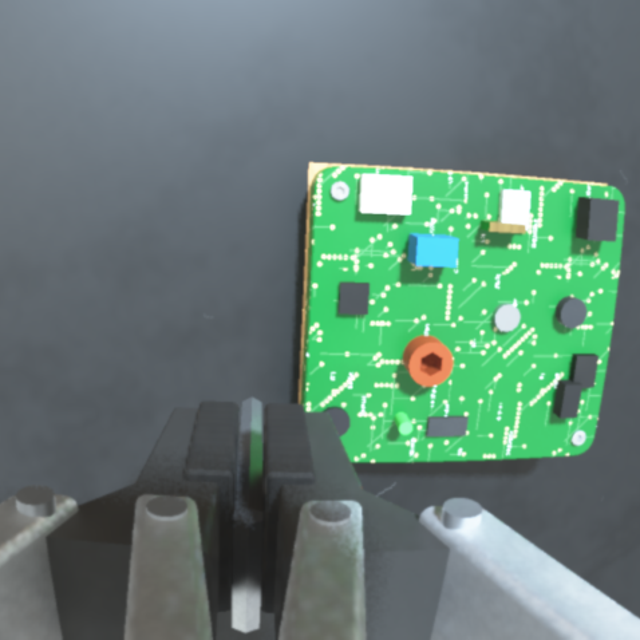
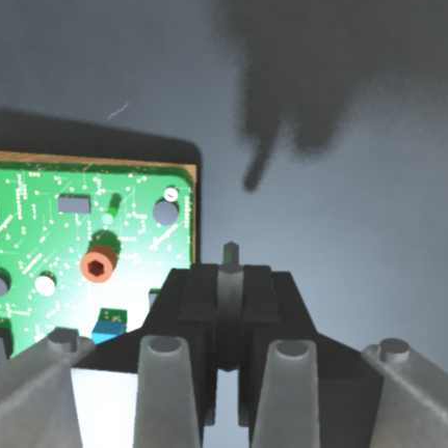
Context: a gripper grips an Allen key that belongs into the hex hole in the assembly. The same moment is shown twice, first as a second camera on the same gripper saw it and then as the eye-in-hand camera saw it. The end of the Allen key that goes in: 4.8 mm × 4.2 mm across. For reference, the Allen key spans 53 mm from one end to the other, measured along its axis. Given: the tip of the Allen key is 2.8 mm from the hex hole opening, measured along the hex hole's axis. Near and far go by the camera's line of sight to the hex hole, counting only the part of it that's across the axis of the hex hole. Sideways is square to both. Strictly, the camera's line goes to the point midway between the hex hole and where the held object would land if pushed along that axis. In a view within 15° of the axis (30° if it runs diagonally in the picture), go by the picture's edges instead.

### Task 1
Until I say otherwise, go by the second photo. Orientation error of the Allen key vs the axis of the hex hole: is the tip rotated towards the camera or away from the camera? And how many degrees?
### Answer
0°

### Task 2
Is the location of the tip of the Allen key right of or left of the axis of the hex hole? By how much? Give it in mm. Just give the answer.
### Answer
34.4 mm right

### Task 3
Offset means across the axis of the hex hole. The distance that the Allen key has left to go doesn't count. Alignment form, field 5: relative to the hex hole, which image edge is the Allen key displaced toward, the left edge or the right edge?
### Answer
Right edge

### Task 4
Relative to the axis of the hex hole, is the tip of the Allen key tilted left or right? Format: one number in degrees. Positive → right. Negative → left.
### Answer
0

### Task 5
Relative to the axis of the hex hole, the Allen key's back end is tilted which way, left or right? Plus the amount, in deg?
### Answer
0°

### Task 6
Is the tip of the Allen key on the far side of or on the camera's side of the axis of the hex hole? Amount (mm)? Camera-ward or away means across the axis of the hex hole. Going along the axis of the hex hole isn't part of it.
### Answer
21.8 mm to the camera's side
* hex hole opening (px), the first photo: [431, 364]
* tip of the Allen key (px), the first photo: [251, 406]
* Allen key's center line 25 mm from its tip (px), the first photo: [250, 455]
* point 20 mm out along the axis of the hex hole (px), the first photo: [457, 394]
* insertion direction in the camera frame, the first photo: [-0.01, -0.16, 0.99]
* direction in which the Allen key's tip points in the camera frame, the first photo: [-0.01, -0.16, 0.99]
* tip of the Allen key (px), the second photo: [231, 248]
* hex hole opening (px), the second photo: [95, 268]
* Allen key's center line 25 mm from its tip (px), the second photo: [230, 290]
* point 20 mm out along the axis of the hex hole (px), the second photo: [76, 300]
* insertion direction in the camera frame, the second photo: [-0.01, -0.23, 0.97]
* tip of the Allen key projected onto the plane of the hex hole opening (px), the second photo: [231, 244]
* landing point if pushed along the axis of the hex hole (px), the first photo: [251, 402]
